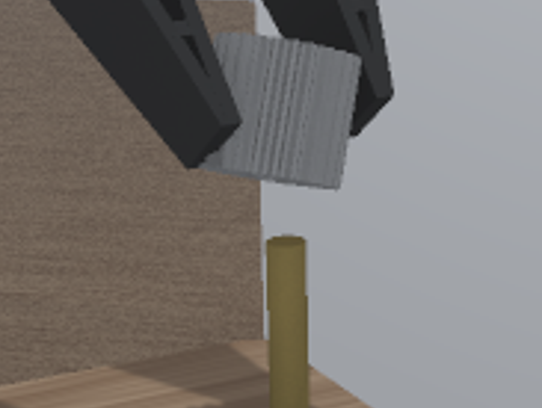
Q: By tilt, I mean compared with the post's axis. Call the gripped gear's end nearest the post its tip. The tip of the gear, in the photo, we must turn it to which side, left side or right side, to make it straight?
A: right
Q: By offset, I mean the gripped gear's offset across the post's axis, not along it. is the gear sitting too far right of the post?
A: no
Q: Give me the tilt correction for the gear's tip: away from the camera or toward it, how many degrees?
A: Away from the camera, 18°
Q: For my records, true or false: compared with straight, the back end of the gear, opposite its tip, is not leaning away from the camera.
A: False
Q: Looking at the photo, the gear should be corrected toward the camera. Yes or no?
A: No
